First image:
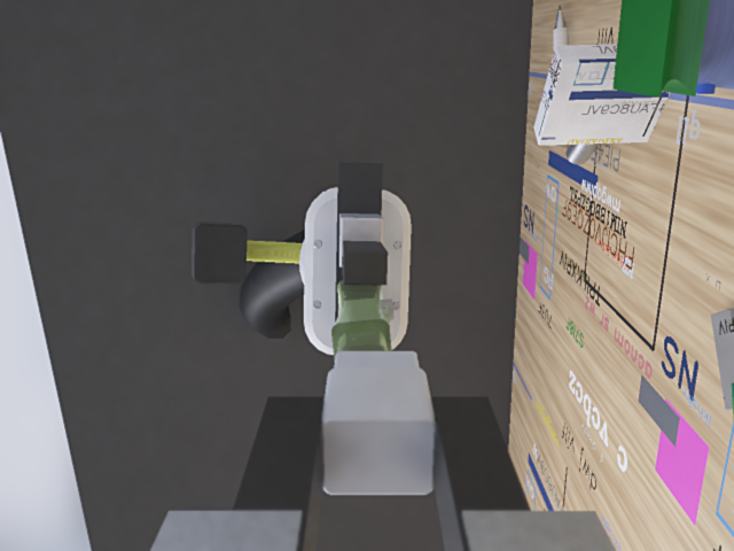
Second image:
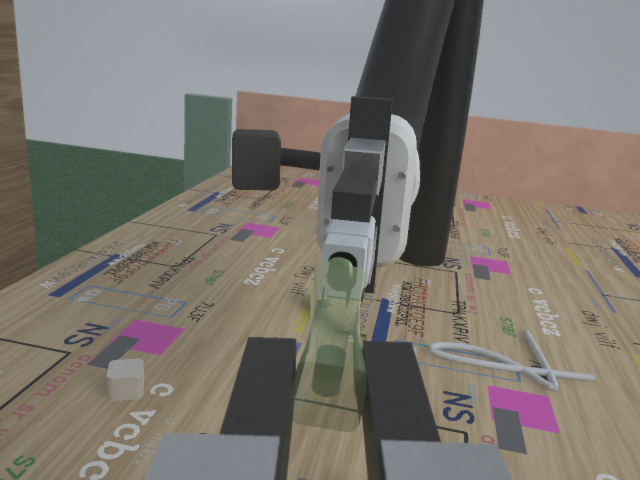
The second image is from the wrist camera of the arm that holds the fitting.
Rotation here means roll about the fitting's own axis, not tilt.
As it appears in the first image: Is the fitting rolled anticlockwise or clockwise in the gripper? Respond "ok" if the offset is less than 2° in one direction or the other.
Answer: anticlockwise

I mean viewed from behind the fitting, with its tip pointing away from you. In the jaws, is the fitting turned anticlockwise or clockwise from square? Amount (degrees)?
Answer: clockwise, 7°

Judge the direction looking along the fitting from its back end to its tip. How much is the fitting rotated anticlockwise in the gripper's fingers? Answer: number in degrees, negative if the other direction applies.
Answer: -7

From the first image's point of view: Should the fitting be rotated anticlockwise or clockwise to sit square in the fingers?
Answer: clockwise
